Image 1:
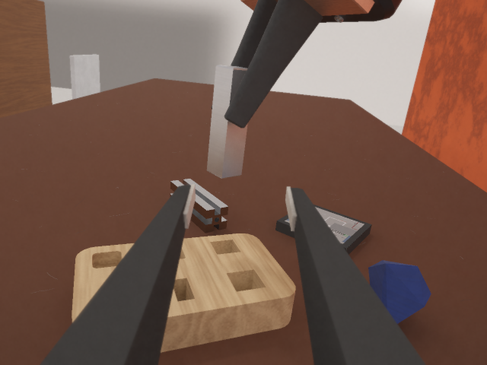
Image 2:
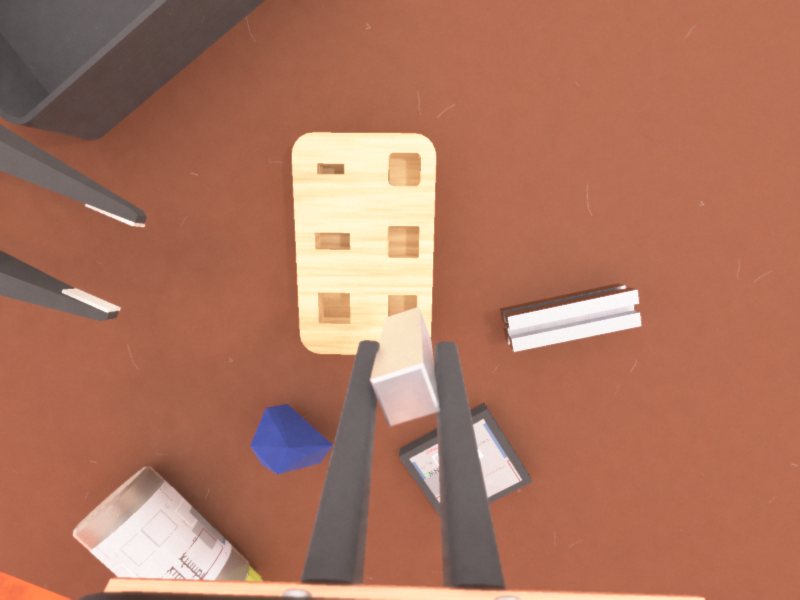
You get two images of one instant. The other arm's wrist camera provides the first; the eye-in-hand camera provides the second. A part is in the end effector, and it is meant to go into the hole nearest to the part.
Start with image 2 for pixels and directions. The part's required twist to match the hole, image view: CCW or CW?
CW
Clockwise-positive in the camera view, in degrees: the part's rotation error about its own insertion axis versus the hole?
-20°
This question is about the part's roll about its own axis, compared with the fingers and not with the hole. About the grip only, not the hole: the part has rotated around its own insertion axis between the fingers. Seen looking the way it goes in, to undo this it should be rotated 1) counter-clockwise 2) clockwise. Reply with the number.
2
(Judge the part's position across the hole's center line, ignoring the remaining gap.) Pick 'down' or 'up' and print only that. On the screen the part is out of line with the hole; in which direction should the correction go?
down
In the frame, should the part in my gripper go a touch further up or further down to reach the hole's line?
down
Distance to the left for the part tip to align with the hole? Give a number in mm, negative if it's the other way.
3.3
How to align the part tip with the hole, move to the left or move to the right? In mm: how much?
Left, 3.3 mm
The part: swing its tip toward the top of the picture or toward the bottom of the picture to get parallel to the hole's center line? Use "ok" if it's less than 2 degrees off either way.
ok
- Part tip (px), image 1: (223,173)
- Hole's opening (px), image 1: (225,246)
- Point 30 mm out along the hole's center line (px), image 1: (229,204)
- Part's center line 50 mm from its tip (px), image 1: (232,89)
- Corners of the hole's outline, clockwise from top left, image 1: (210,241), (232,239), (240,251), (217,254)
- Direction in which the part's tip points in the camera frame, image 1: [-0.12, 0.93, 0.34]
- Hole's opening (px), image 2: (402,309)
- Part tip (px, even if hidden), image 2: (408,328)
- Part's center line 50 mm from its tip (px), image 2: (406,378)
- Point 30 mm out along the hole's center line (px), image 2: (401,324)
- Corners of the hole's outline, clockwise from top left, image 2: (388,294), (417,295), (417,323), (387,323)
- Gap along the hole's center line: 49.0 mm
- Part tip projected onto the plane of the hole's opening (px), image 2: (408,302)
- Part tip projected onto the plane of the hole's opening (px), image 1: (217,244)
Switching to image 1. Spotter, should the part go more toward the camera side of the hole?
Yes
